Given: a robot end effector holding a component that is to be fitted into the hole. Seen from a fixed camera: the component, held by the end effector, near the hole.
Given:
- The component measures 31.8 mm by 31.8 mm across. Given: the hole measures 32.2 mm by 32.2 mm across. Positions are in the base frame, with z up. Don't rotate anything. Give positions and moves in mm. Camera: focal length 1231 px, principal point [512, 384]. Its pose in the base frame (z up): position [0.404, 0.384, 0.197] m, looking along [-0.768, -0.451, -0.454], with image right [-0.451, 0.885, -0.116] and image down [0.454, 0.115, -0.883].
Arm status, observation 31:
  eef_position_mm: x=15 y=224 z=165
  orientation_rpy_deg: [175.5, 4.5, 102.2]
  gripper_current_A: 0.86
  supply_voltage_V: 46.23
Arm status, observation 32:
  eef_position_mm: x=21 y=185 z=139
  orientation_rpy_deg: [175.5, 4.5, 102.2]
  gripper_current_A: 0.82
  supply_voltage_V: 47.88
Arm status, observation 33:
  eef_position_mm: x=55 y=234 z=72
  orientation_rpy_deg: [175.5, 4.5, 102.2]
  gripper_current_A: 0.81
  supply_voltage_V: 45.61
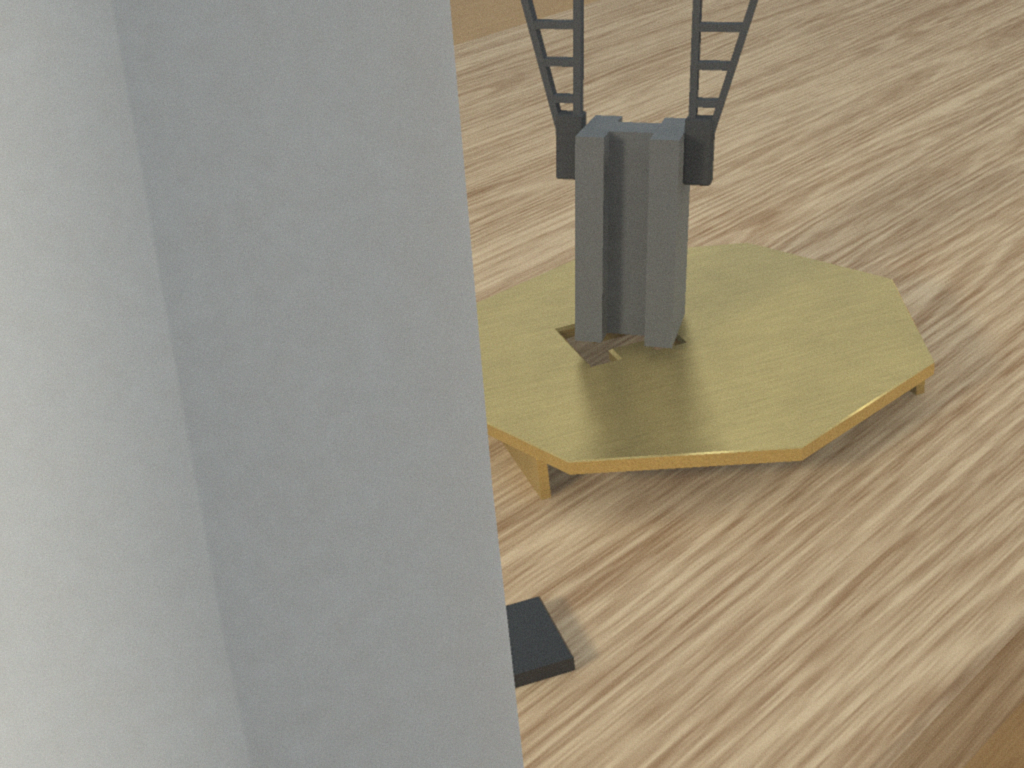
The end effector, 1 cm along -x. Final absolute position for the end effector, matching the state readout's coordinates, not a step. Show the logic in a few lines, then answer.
Now at x=55 y=234 z=72
Move by x=-10 y=0 z=0
x: 55 - 10 = 45
y: 234 + 0 = 234
z: 72 + 0 = 72
Answer: x=45 y=234 z=72

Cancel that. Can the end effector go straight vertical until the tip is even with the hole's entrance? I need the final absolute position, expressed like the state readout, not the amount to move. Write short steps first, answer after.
Now at x=55 y=234 z=72
Move by x=0 y=0 z=-3
x: 55 + 0 = 55
y: 234 + 0 = 234
z: 72 - 3 = 69
Answer: x=55 y=234 z=69
